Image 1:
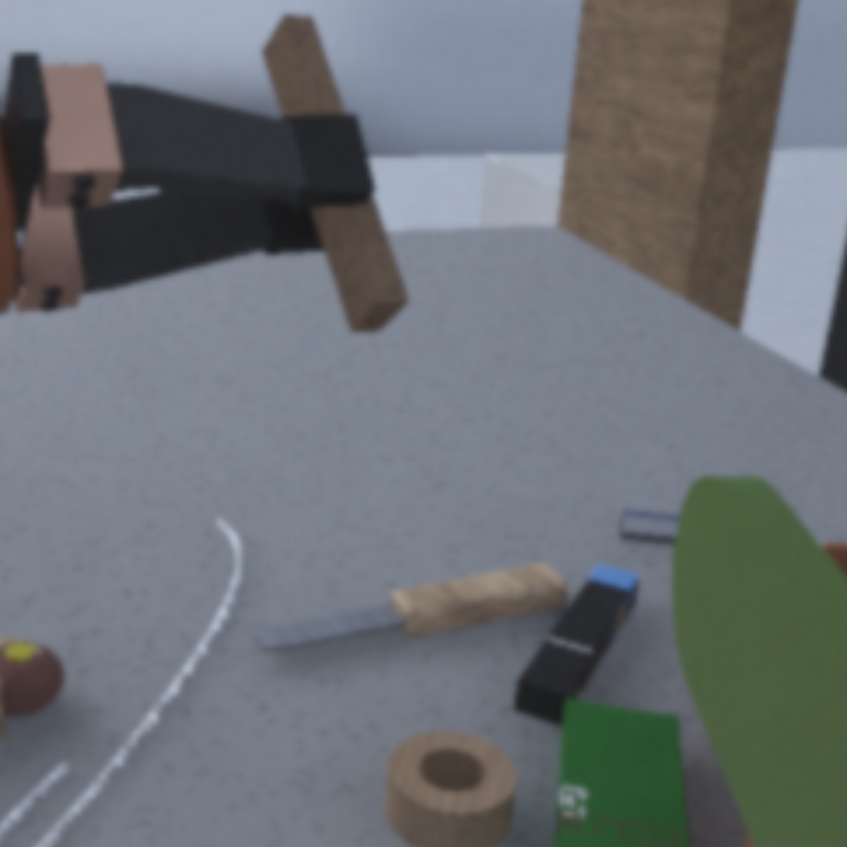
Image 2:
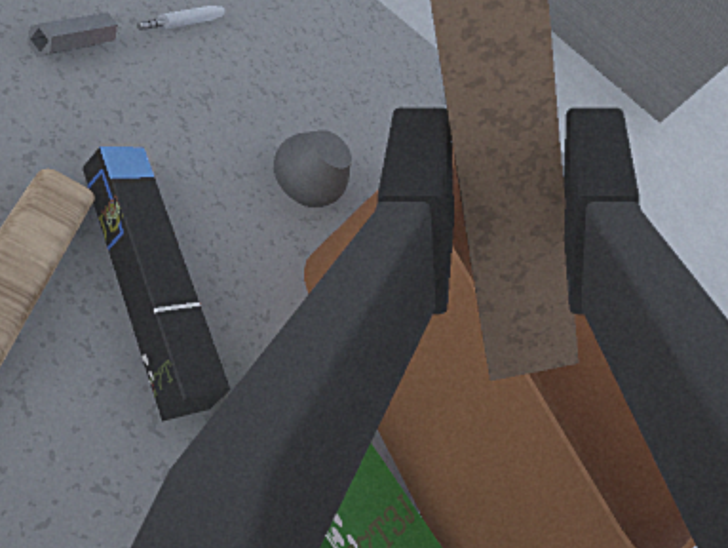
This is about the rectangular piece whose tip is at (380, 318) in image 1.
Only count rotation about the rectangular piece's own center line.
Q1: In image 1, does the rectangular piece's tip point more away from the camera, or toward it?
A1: Toward
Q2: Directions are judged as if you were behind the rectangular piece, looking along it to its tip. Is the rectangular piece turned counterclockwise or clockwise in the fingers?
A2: Counterclockwise
